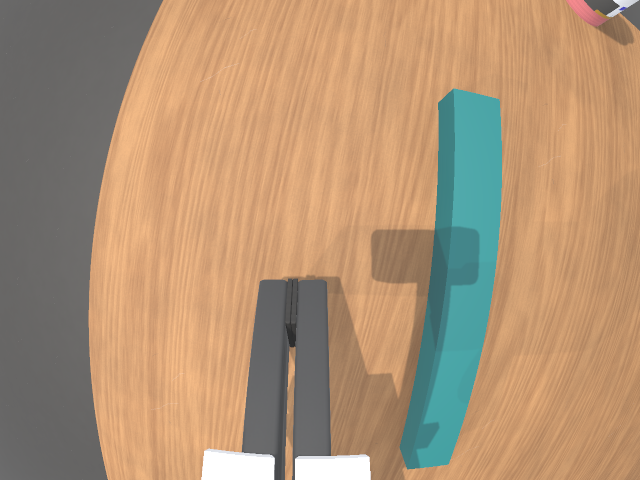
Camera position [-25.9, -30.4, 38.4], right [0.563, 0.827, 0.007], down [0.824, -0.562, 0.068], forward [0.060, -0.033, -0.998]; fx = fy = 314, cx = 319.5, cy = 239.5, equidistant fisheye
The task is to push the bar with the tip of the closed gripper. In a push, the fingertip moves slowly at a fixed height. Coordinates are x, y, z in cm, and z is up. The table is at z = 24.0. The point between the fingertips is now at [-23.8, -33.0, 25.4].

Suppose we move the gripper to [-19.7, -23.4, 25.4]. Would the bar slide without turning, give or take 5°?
No.
